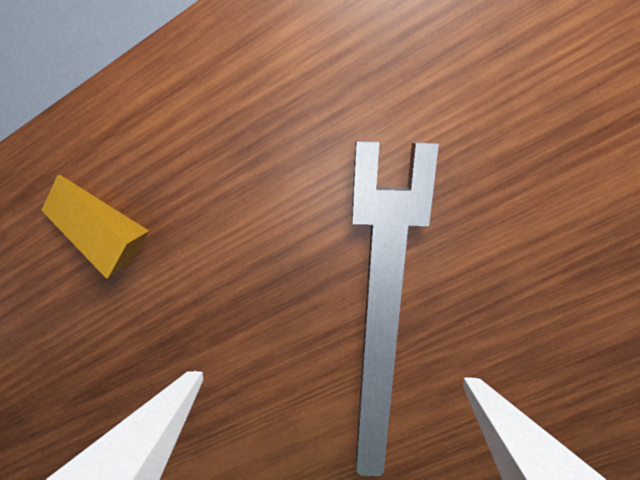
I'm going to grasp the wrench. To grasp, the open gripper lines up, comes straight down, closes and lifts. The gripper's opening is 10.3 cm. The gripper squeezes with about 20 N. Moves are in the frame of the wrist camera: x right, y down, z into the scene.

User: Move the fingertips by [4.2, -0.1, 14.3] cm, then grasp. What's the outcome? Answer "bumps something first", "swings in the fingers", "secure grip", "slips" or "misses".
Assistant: secure grip
